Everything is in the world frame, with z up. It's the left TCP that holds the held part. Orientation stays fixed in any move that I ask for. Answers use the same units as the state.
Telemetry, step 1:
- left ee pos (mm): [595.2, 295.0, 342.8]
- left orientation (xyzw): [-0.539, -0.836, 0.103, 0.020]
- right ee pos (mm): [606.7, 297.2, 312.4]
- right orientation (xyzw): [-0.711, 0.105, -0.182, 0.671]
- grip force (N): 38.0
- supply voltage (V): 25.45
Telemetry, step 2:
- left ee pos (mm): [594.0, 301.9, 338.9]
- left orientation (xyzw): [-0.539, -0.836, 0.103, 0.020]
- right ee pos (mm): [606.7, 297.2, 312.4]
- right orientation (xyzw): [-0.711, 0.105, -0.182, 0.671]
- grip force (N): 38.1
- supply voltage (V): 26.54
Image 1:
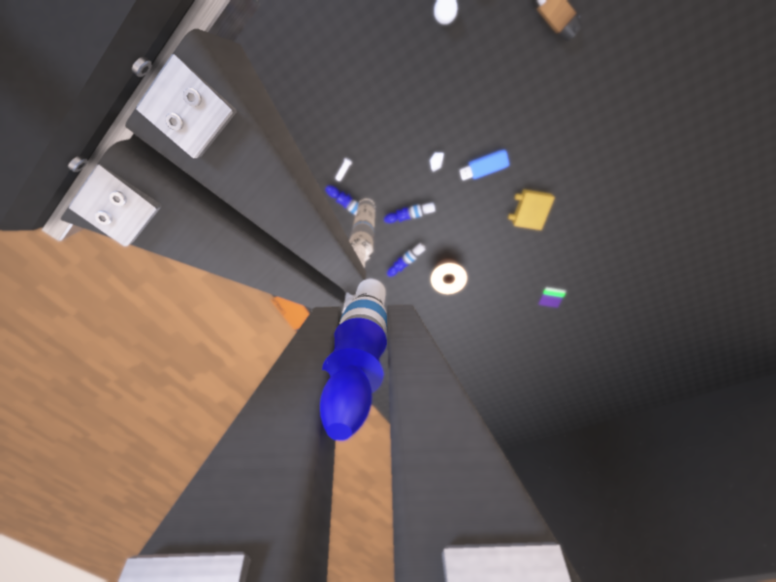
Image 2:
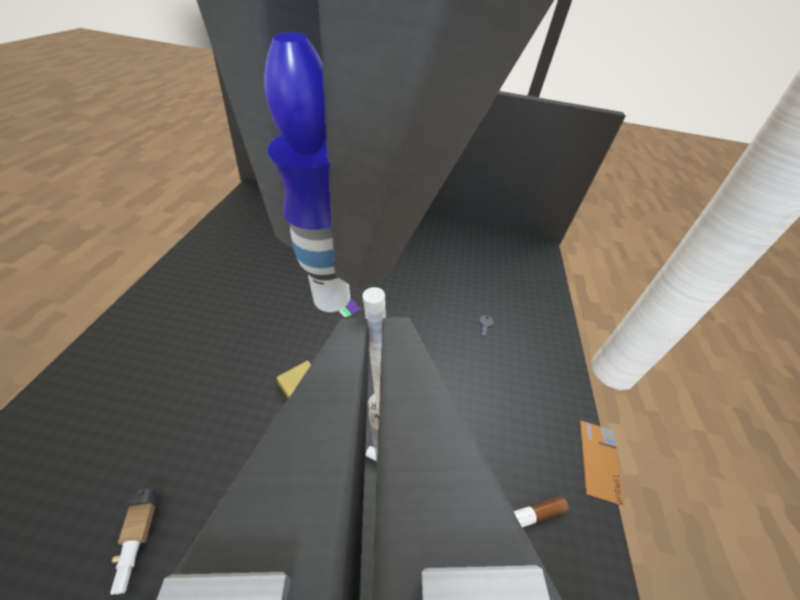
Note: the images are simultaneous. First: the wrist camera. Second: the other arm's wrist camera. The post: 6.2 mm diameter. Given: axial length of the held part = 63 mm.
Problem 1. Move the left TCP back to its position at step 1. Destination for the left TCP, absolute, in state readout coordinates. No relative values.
[595.2, 295.0, 342.8]
